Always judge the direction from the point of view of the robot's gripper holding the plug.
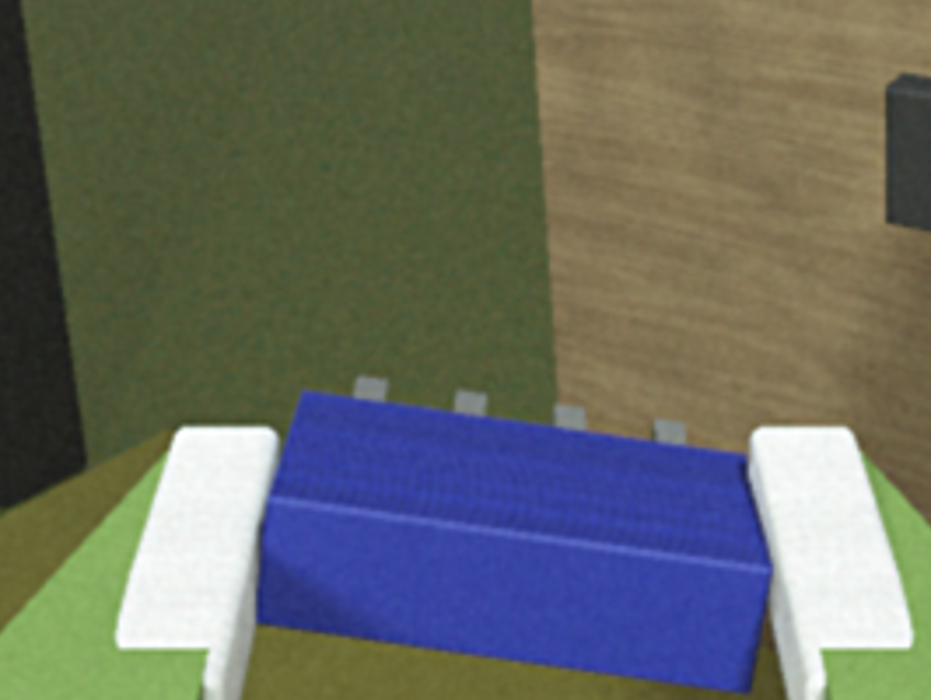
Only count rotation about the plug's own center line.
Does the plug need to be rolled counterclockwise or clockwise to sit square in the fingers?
Counterclockwise
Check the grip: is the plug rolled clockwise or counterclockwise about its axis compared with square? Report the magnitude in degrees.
Clockwise, 8°
